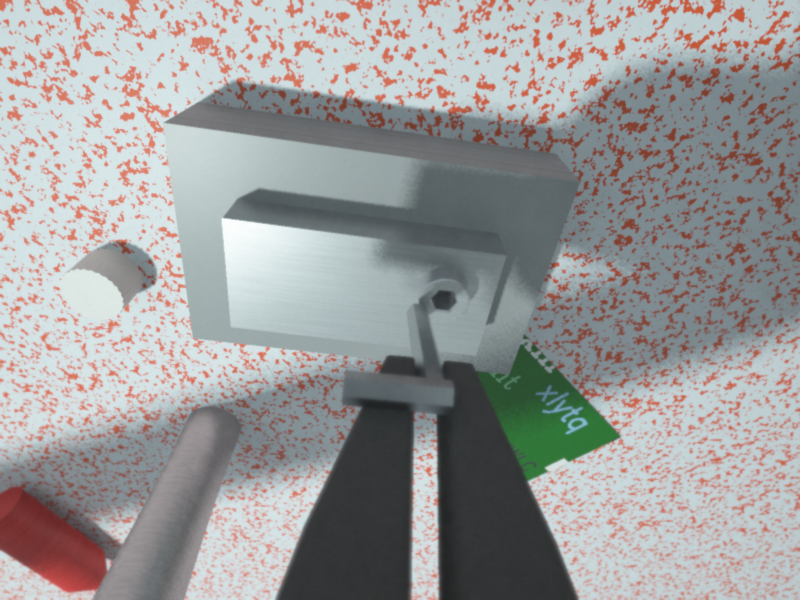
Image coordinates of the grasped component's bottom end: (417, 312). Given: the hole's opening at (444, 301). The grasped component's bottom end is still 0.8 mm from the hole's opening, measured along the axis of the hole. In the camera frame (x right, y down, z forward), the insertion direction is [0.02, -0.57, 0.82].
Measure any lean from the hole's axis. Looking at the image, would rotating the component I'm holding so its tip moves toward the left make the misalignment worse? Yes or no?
Yes
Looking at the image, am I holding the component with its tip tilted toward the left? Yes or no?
Yes
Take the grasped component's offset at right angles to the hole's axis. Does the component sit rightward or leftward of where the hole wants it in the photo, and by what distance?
Leftward, 7.5 mm
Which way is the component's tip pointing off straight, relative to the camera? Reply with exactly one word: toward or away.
away
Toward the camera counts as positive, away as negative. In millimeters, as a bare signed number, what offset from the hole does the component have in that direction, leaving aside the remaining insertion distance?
-2.5
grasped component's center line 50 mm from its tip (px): (435, 404)
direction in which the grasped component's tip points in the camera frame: [-0.02, -0.32, 0.95]
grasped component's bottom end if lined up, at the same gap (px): (444, 303)
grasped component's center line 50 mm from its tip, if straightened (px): (423, 464)
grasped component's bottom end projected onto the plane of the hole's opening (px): (417, 311)
